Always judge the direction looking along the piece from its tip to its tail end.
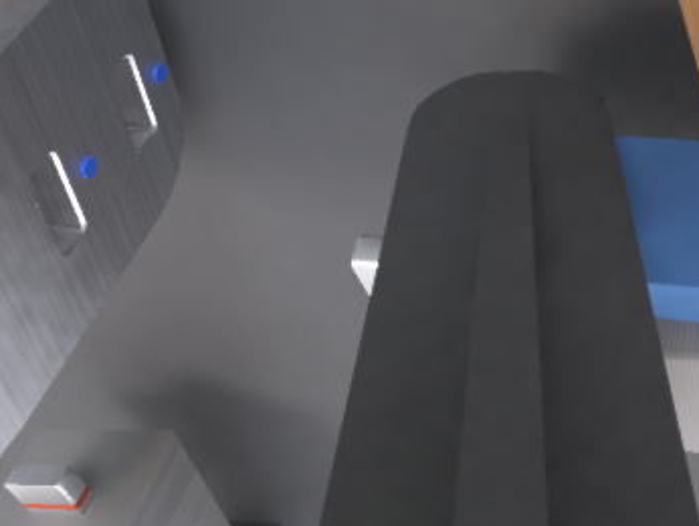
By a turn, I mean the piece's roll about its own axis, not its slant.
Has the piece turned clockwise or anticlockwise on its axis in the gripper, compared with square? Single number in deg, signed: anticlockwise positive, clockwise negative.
-23
